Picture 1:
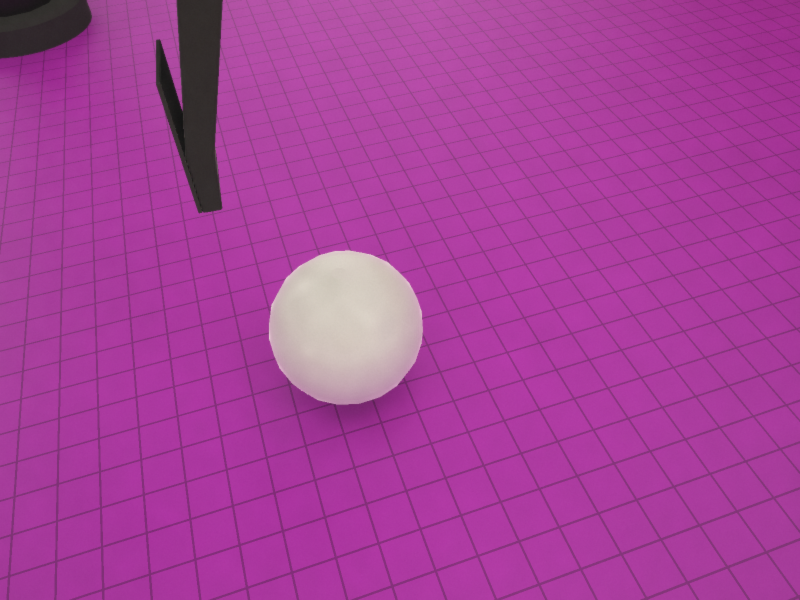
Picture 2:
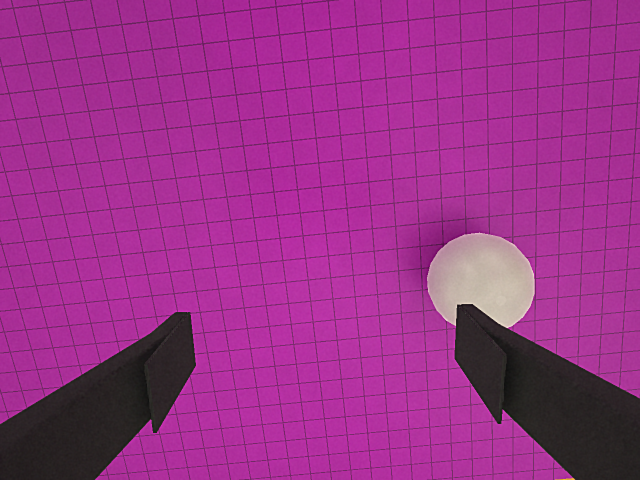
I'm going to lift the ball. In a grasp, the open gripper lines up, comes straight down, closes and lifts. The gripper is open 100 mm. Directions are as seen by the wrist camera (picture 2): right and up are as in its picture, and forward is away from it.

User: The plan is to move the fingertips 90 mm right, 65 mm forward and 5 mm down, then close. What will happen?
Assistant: It's held firmly, and lifts cleanly.

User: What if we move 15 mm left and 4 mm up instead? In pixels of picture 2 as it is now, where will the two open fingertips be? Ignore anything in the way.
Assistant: [153, 328] and [415, 320]

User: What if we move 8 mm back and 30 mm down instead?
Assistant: [185, 429] and [463, 422]

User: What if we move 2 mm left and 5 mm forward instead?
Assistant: [191, 335] and [445, 328]
